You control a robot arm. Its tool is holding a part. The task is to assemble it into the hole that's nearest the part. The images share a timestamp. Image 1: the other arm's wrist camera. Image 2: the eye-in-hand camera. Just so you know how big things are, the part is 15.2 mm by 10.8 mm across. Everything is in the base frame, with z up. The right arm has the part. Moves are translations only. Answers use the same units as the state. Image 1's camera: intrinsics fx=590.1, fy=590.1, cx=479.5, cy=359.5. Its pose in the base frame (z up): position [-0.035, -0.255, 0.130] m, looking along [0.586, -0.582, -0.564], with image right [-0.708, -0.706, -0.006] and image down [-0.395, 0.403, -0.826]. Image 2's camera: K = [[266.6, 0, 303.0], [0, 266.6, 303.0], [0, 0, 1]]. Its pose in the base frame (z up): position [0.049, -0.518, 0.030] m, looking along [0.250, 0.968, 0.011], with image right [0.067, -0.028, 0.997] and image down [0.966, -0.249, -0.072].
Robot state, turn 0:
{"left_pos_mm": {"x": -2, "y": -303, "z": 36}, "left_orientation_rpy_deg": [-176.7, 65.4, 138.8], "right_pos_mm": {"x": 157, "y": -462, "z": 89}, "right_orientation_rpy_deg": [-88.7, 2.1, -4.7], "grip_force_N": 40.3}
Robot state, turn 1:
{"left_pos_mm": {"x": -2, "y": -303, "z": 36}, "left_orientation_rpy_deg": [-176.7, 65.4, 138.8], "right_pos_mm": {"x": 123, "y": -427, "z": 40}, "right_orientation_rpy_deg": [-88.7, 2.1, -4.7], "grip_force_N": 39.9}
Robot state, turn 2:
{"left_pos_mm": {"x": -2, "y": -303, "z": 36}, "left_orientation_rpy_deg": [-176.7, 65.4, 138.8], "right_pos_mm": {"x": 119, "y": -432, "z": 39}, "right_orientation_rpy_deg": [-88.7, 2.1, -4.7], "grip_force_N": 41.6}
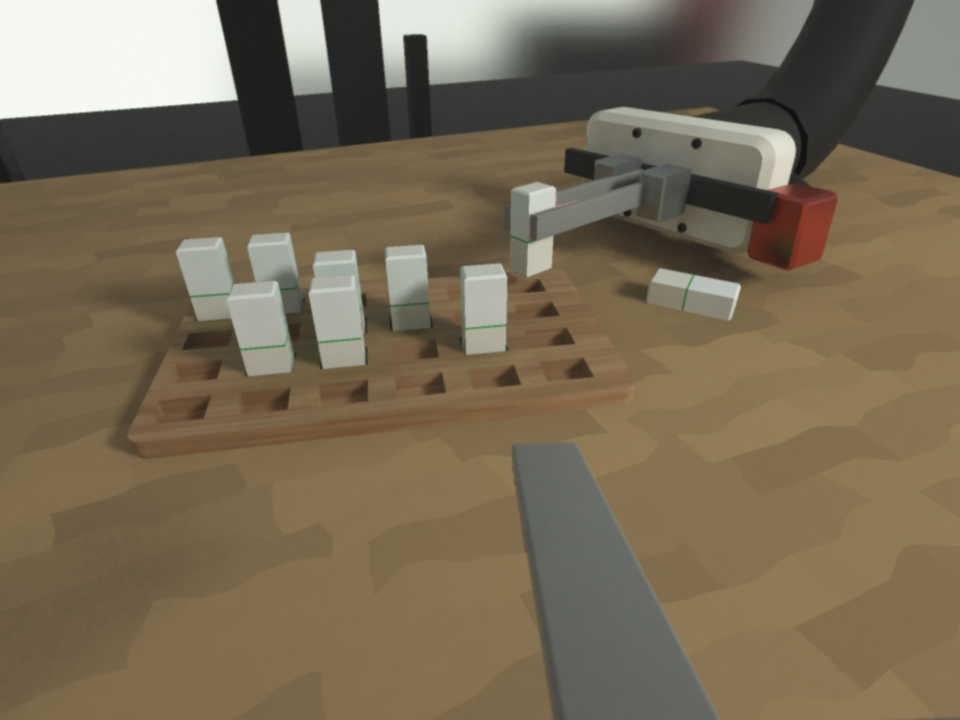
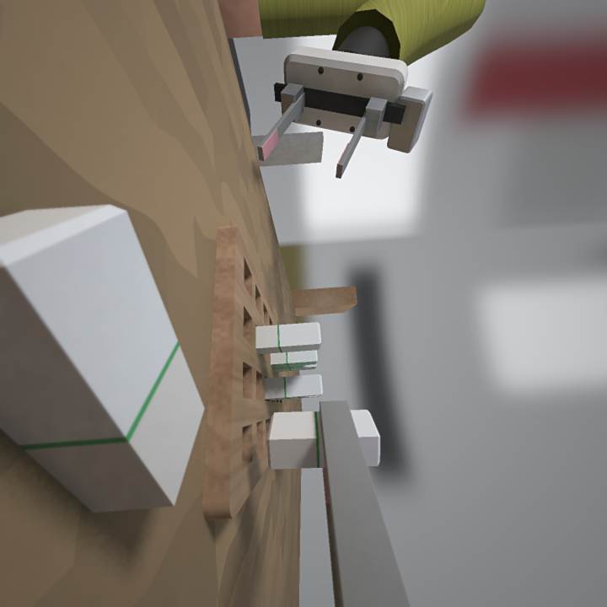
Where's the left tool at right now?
{"x": -2, "y": -303, "z": 36}
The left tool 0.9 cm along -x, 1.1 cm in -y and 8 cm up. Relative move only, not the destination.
{"x": -9, "y": -11, "z": 80}
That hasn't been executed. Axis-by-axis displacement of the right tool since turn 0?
{"x": -38, "y": 30, "z": -50}
